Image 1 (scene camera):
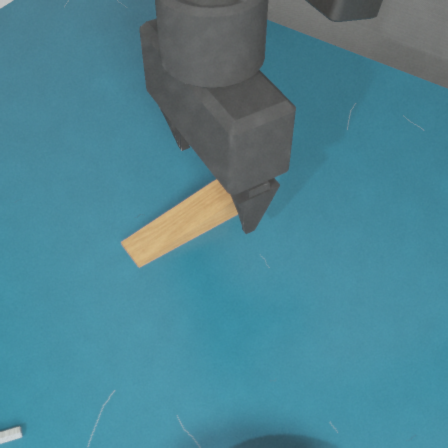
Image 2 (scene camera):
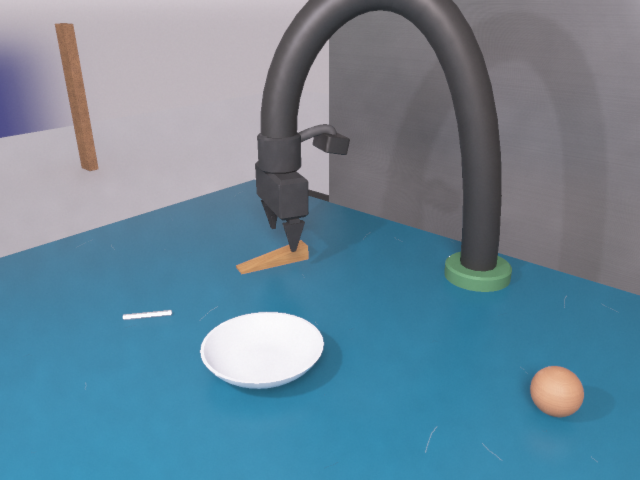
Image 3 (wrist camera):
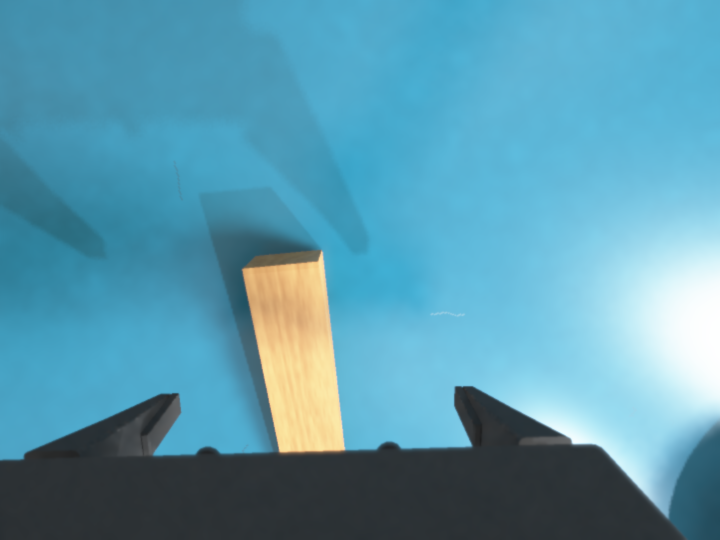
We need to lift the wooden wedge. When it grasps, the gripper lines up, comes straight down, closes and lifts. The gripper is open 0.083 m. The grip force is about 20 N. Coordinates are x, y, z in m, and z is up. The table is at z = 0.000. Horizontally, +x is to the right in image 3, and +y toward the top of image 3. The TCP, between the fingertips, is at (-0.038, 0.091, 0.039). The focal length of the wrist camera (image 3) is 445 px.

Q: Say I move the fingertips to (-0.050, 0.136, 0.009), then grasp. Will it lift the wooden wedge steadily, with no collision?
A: No.
